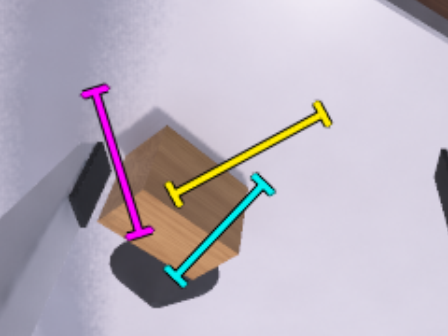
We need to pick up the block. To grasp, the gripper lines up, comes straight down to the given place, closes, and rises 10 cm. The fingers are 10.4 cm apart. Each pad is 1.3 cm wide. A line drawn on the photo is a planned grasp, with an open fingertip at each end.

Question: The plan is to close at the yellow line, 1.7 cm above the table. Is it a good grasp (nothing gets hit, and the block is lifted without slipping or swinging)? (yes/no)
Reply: no
